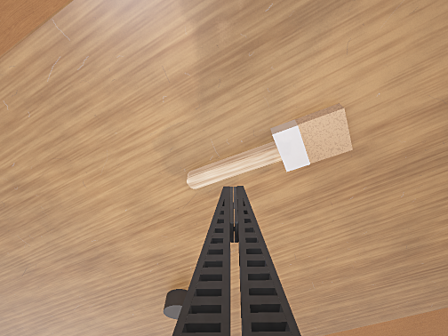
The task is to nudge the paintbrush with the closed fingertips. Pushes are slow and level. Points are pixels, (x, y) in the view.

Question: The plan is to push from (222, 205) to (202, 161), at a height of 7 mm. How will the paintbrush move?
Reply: It slides, and turns clockwise by about 20° (seen from above).
